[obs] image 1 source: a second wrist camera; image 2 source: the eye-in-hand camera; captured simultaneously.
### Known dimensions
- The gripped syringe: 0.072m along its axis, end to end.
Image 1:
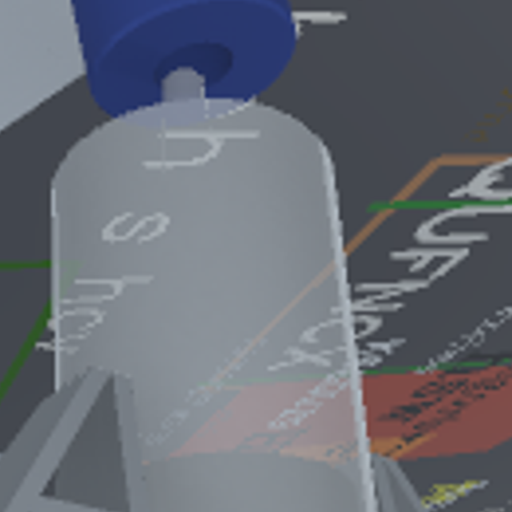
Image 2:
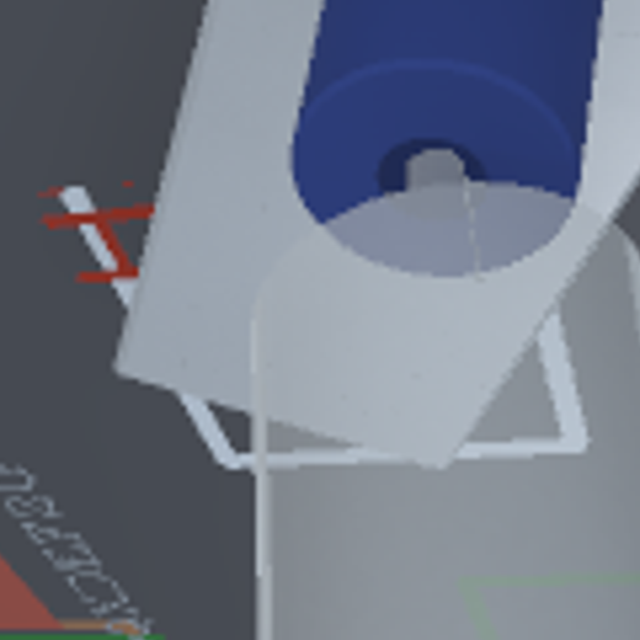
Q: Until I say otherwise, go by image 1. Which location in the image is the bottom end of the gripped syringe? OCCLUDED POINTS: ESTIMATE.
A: (182, 83)

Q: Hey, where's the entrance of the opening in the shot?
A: (193, 68)

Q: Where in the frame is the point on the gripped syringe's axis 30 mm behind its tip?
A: (204, 382)

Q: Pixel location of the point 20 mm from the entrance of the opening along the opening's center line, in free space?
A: (242, 273)

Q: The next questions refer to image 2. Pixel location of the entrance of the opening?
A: (432, 180)

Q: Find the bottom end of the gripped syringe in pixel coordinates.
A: (435, 170)

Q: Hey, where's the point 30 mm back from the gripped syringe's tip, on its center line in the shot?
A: (469, 588)

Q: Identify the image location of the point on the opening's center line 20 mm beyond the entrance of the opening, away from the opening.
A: (386, 438)

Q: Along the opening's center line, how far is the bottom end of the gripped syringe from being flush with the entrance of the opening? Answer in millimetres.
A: 0.5 mm

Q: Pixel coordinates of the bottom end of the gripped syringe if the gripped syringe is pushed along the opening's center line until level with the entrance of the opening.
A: (436, 163)

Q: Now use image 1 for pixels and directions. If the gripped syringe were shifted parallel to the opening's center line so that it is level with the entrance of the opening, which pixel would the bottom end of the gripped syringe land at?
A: (181, 78)

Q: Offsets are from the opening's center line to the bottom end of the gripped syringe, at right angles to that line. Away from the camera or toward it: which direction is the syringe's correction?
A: Toward the camera.

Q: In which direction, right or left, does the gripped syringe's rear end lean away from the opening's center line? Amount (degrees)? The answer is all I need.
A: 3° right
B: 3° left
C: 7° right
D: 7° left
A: D

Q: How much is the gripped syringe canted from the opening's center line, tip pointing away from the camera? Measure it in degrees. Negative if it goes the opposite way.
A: 9

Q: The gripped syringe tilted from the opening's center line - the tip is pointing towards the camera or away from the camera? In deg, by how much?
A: away, 9°

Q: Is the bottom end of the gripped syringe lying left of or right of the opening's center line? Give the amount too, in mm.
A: left, 1.2 mm

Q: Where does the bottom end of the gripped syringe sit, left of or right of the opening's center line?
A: left

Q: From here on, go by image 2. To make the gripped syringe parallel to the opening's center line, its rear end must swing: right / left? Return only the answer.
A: left

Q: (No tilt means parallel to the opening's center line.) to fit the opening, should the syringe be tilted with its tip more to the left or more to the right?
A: right
